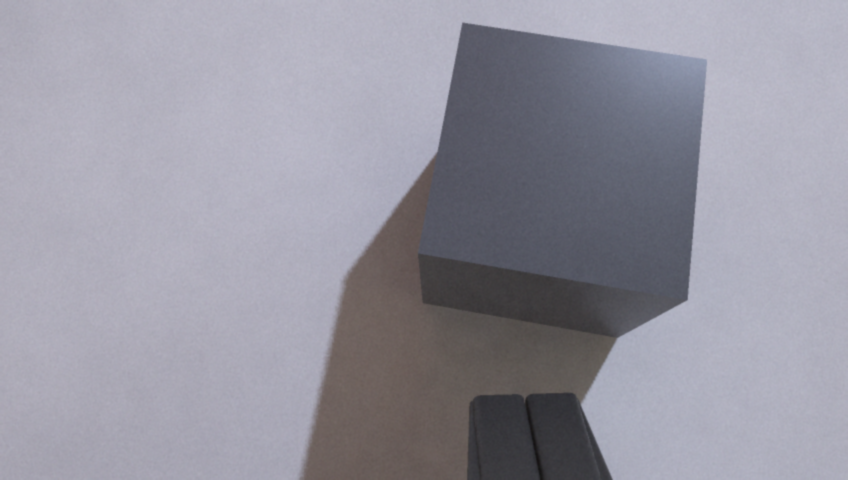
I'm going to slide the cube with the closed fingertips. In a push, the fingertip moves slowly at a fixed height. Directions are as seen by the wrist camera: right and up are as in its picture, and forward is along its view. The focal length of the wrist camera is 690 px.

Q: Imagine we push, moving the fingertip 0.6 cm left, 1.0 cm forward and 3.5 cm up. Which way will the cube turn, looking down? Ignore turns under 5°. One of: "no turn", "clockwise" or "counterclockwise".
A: clockwise

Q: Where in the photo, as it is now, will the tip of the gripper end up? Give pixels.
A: (485, 243)

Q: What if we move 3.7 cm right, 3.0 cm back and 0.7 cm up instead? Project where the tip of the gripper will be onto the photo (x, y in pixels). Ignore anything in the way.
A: (798, 431)

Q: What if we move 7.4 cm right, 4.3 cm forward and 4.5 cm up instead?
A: (790, 203)
